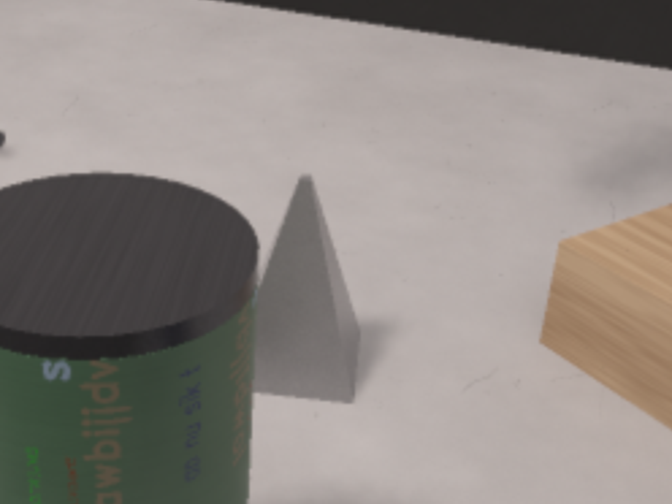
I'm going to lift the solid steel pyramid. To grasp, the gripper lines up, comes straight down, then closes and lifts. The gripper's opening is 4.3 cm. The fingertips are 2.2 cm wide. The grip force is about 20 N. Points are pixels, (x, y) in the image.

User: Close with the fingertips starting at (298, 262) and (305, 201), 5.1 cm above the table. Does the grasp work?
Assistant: Yes
